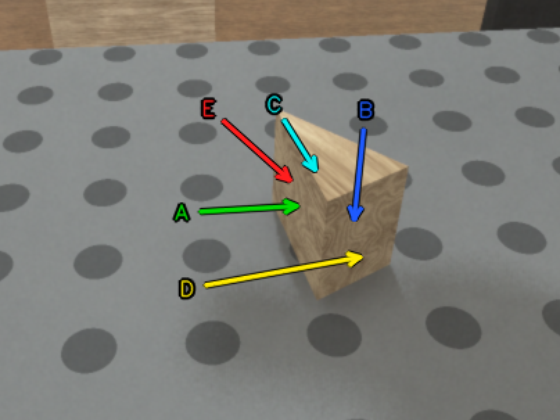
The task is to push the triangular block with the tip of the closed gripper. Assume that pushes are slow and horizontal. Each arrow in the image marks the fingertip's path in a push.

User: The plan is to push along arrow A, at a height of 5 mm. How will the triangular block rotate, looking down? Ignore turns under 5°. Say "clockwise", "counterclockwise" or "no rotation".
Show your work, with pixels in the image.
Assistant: The push goes from (201, 211) to (296, 206).
In the image, it goes mostly right.
The center of mass is at (329, 206). Projected to the push's height, it's at (325, 242).
The push's line passes above the center of mass.
Pushing right, above the center of mass, turns it clockwise.
Answer: clockwise
